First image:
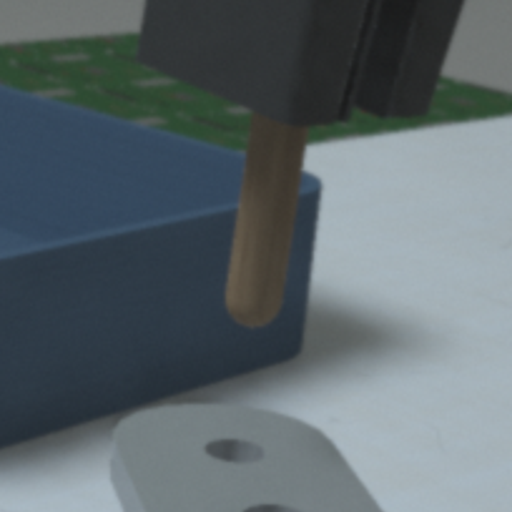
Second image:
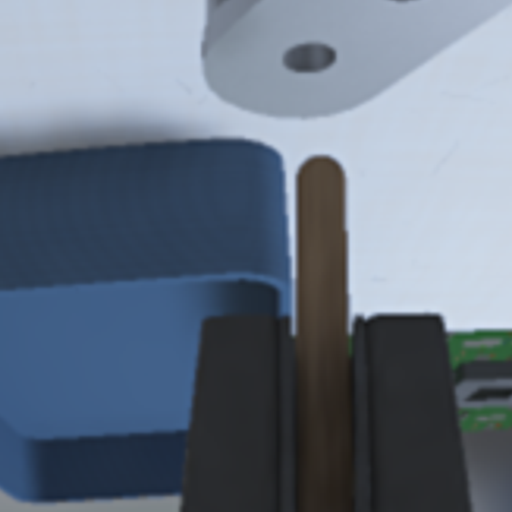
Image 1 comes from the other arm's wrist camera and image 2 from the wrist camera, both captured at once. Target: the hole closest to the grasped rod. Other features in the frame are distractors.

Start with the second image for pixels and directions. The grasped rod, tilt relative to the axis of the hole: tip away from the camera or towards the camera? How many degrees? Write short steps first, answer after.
If it were straight, the grasped rod would be seen about 61° from end-on
It's seen about 61° from end-on
Its back end leans 61 - 61 = 0°
So: 0°
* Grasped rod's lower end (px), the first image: [249, 325]
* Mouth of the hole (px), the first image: [235, 450]
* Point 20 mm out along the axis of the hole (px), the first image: [254, 272]
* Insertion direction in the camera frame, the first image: [-0.06, 0.87, 0.49]
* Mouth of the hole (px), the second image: [309, 58]
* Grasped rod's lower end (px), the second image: [320, 157]
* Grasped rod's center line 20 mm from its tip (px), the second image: [322, 319]
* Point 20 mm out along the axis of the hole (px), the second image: [322, 201]
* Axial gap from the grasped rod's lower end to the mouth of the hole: 14.4 mm
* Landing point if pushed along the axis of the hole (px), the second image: [311, 56]
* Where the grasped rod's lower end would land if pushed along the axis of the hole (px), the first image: [236, 452]
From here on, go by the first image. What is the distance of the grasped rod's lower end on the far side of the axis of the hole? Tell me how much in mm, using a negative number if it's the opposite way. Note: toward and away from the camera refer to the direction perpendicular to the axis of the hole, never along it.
-0.4
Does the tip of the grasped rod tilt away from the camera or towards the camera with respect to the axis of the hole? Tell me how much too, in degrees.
3° towards
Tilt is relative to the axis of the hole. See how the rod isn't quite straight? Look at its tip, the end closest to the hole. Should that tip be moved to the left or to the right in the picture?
Right
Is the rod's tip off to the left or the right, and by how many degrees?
The left, 2°
